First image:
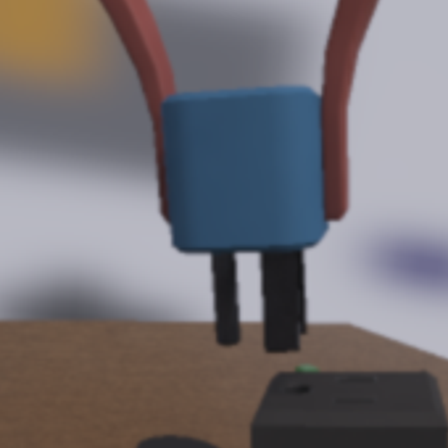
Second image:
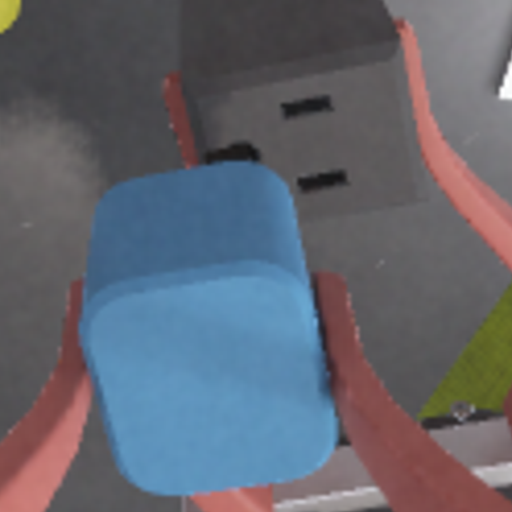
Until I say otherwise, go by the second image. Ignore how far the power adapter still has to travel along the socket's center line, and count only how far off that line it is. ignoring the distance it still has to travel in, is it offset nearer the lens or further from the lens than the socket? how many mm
further from the lens, 1 mm
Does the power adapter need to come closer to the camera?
Yes.
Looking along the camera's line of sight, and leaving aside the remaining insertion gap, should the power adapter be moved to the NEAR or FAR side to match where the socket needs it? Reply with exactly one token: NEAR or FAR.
NEAR
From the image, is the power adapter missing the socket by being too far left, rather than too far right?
Yes
